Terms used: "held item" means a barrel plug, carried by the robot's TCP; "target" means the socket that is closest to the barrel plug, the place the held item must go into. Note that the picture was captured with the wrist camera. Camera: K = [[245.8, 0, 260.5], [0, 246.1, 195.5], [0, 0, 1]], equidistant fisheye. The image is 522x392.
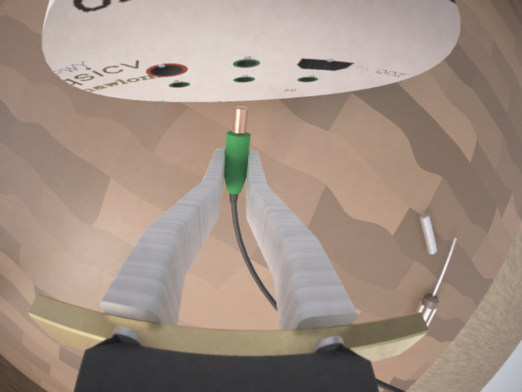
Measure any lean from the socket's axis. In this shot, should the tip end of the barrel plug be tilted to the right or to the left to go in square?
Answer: It should be tilted to the left.
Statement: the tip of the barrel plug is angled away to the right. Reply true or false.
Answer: true
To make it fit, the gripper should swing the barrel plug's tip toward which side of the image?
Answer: Left
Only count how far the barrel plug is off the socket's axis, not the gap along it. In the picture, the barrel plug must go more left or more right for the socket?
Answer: More right
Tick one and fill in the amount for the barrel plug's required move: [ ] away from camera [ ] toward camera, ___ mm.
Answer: Toward camera, 3 mm
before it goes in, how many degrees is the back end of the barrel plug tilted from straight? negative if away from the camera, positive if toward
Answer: -18.1°
